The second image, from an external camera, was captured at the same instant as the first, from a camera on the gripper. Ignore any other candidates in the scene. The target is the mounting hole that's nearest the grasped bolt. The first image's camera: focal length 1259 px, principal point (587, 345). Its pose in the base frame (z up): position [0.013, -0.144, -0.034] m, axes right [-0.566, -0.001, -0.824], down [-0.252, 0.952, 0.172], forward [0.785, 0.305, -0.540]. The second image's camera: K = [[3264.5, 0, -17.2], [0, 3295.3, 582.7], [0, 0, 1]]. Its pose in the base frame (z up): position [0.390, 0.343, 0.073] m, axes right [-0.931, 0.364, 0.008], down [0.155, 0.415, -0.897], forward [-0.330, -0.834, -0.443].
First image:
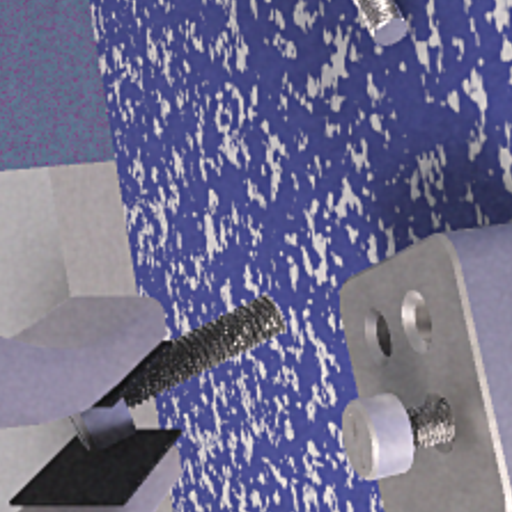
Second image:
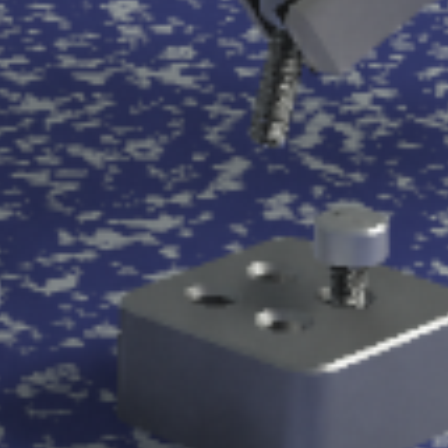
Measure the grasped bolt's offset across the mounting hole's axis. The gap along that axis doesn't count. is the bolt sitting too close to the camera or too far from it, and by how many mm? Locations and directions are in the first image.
too close to the camera, 1.3 mm
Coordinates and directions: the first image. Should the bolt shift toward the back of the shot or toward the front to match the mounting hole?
Toward the back
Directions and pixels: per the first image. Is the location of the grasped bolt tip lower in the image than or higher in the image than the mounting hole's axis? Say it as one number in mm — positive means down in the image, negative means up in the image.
-4.6
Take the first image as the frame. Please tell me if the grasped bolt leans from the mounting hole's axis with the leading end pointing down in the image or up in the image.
Up
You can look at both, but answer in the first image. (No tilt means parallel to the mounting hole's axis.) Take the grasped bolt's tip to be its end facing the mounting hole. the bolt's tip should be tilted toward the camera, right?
no
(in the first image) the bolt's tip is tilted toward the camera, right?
yes
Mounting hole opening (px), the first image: (416, 322)
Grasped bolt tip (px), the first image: (275, 312)
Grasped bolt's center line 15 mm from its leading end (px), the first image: (171, 364)
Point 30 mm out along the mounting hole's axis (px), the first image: (209, 359)
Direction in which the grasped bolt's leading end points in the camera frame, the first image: [0.78, -0.45, 0.44]
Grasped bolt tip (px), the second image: (267, 137)
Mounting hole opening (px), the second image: (275, 271)
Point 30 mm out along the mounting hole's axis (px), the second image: (284, 87)
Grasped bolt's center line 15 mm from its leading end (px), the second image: (285, 56)
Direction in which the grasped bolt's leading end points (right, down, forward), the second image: [-0.13, 0.74, 0.66]
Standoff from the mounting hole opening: 20.6 mm
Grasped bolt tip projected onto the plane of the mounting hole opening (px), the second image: (261, 261)
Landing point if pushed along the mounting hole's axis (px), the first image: (414, 290)
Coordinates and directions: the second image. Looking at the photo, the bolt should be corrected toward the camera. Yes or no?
Yes
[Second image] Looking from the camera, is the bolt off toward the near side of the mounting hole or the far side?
Far side
